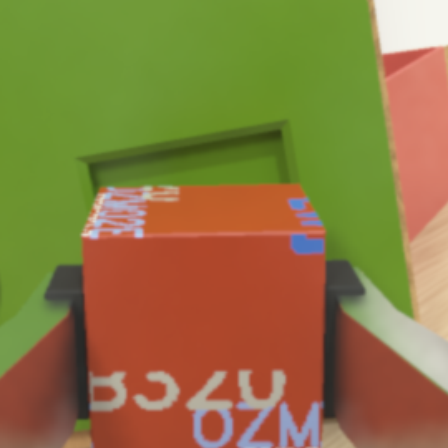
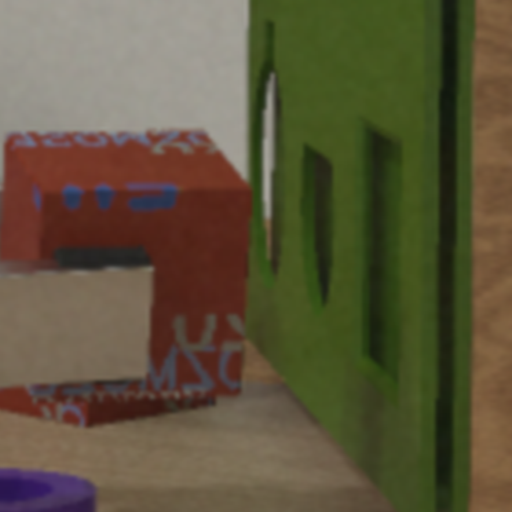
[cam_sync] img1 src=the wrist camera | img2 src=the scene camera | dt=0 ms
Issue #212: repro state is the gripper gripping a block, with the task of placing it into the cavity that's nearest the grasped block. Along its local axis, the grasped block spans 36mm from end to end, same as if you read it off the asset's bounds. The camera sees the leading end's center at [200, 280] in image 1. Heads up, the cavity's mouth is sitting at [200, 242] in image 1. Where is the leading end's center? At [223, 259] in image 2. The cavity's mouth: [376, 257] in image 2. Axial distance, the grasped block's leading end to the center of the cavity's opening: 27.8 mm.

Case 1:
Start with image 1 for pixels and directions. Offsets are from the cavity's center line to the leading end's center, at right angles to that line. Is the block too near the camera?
Yes
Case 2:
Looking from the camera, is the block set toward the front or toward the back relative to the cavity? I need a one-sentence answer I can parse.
It is set toward the front.
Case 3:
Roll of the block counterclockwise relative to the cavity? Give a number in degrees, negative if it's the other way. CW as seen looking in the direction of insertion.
-10
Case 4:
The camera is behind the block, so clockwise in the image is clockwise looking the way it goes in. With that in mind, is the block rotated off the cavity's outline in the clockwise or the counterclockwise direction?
It's rotated off in the clockwise direction.
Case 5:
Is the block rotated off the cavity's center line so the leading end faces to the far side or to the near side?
far side
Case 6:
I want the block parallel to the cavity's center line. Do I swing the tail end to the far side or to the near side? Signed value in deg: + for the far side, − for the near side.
3
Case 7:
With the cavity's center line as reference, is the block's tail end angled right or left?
right
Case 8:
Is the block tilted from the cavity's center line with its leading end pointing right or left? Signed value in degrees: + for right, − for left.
-5
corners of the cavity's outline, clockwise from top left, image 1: [85, 165], [281, 130], [313, 319], [125, 346]
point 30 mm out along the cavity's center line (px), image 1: [187, 287]
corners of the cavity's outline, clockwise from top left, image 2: [357, 125], [399, 149], [396, 397], [354, 357]
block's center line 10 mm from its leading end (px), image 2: [167, 261]
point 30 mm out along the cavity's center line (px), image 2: [208, 259]
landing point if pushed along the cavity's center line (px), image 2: [379, 257]
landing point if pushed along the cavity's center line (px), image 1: [211, 239]
